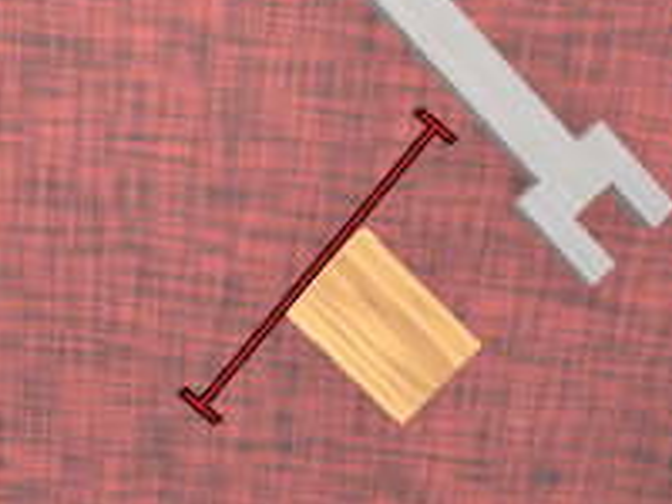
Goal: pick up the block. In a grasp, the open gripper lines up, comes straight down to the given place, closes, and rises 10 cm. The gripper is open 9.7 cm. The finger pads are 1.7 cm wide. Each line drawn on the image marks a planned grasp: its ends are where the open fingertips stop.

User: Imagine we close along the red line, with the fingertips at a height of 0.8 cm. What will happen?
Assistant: It's held firmly, and lifts cleanly.
